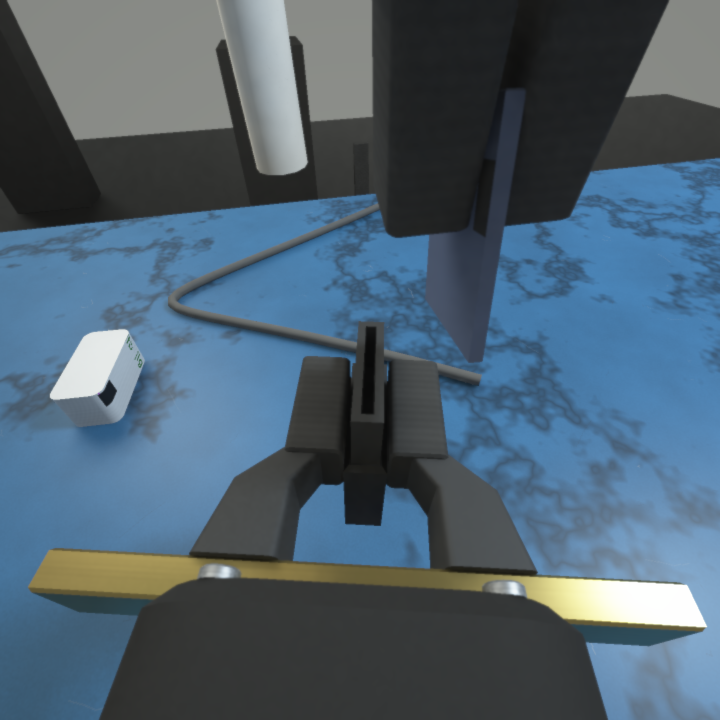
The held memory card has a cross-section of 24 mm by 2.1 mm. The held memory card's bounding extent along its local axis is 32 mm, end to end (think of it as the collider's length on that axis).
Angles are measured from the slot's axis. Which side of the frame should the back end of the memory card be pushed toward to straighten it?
Right

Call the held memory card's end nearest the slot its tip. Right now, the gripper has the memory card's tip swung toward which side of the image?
Right

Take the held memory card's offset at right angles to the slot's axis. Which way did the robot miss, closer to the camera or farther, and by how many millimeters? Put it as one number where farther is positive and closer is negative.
-1 mm

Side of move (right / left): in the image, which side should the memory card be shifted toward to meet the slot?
Left

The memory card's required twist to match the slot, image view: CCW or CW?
CW

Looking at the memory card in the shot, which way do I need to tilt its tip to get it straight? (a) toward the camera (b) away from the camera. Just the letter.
b

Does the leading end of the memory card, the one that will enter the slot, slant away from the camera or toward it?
toward
